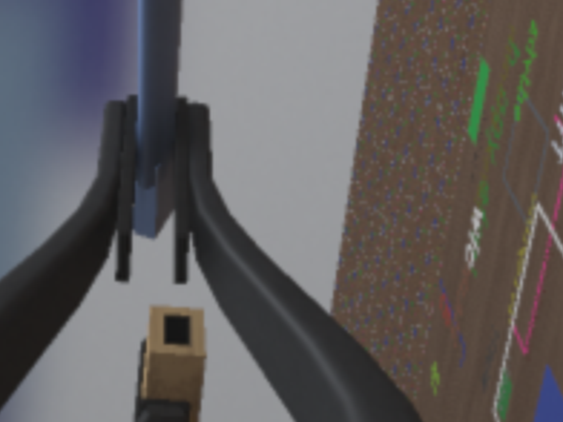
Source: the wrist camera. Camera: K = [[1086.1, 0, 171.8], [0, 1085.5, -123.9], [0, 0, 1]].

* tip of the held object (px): [153, 223]
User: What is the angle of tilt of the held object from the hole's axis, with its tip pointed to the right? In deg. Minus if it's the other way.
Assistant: 3
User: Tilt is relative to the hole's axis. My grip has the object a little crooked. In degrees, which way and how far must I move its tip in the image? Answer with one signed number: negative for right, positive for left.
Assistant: 3°
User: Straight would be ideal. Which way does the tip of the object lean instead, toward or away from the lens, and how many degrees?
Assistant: Away from the lens, 10°
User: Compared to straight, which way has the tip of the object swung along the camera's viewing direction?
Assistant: Away from the camera
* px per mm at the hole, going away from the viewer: 4.0
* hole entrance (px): [177, 329]
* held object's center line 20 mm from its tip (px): [157, 101]
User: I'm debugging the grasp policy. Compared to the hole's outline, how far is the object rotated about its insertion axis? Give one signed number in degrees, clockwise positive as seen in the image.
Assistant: 22°
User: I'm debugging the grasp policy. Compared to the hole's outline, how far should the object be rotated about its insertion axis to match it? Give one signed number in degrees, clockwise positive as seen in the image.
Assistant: -22°
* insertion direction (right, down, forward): [-0.09, 0.98, 0.19]
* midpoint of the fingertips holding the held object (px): [156, 117]
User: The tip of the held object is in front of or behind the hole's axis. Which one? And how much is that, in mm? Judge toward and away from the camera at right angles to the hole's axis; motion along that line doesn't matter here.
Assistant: 5.4 mm in front
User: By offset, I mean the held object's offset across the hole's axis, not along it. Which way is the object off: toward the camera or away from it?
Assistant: Toward the camera, 5.4 mm.
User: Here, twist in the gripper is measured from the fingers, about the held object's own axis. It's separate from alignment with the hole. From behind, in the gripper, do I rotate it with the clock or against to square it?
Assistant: against
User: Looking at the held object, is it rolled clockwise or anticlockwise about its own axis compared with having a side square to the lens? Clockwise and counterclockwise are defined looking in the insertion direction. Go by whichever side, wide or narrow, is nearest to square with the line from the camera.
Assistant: clockwise
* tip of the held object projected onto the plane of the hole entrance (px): [141, 347]
